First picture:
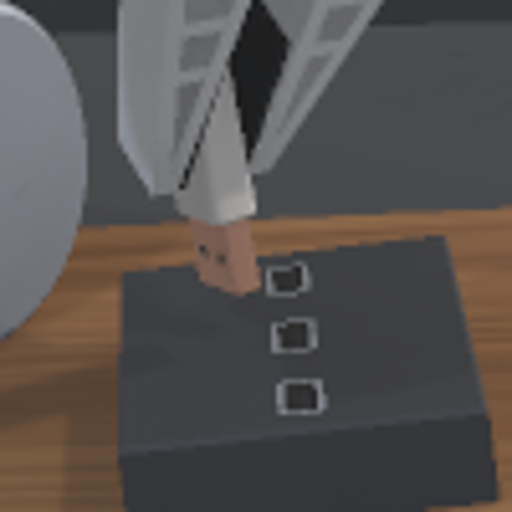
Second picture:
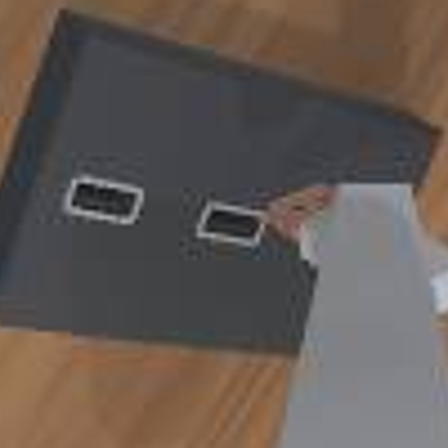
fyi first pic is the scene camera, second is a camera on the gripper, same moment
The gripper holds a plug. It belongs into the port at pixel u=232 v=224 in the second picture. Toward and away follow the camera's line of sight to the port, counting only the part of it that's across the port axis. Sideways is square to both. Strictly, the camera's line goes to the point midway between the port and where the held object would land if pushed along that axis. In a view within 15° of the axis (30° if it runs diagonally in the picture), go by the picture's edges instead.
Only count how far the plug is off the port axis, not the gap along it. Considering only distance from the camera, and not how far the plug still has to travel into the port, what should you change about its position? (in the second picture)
Move it closer to the camera
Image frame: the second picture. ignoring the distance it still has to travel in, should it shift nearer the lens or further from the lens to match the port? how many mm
nearer the lens, 2.2 mm
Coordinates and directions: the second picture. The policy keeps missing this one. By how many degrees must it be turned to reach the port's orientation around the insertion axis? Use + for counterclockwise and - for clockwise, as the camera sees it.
-30°
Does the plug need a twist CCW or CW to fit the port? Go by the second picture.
It needs a 30° twist CW.
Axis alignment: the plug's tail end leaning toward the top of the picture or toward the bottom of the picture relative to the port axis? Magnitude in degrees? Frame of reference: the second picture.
3 degrees up
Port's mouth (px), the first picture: (293, 336)
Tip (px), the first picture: (230, 284)
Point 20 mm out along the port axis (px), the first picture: (278, 213)
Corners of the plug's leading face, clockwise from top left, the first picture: (199, 282), (223, 273), (262, 287), (238, 296)
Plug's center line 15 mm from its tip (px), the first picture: (213, 194)
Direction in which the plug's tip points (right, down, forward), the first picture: [0.19, 0.98, 0.08]
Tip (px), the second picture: (295, 202)
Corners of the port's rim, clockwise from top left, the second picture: (210, 207), (263, 217), (254, 240), (201, 231)
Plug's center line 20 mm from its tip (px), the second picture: (359, 243)
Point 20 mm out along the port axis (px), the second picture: (288, 272)
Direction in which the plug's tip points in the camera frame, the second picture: [-0.59, -0.25, 0.77]
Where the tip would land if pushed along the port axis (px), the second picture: (275, 187)
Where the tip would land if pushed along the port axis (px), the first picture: (236, 329)
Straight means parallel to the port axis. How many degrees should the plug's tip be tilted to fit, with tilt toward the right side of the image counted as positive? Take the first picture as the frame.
-3°
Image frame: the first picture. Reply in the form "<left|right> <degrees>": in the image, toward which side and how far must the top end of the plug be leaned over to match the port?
right 3
